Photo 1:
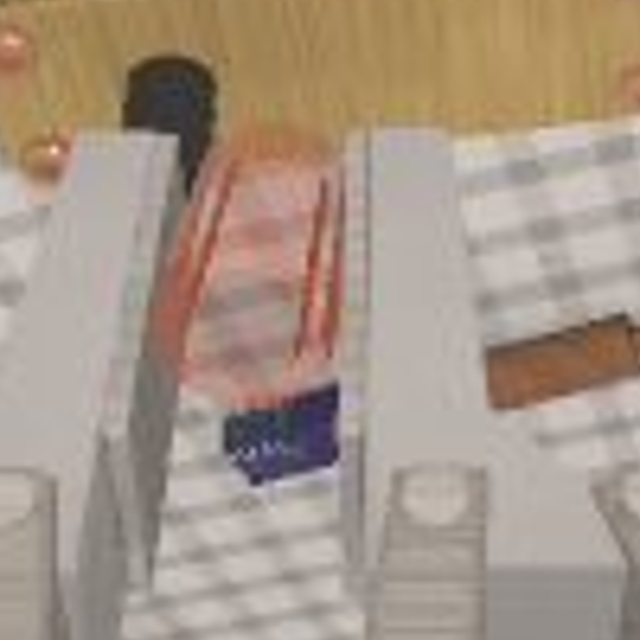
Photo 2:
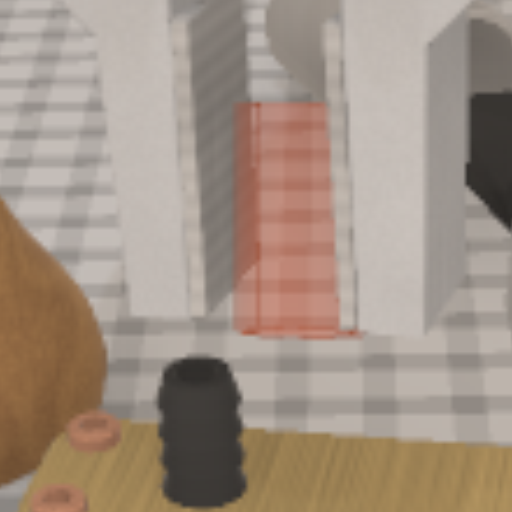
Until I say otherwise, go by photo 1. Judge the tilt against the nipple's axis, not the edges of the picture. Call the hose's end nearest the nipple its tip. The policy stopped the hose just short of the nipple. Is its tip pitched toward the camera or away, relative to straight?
Its tip is pitched away from the camera.
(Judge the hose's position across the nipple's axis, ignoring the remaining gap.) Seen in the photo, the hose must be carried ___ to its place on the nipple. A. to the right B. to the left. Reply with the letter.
B
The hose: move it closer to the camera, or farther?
Farther
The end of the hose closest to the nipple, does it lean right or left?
It leans right.
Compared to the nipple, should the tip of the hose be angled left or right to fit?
Left.
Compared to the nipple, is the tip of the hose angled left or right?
Right.
